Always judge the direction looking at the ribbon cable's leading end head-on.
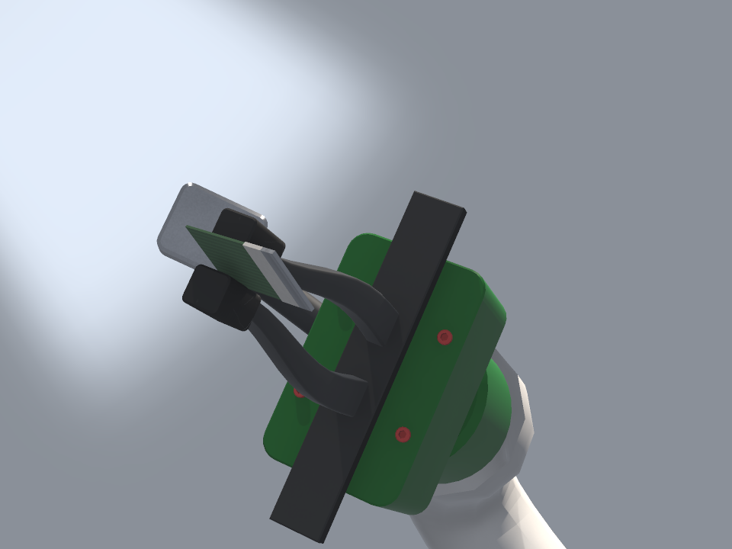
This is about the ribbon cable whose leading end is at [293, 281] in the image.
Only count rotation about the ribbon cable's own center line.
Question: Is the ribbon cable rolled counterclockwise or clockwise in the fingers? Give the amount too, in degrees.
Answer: Clockwise, 21°

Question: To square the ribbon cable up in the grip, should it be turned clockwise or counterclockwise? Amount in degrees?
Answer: Counterclockwise, 21°
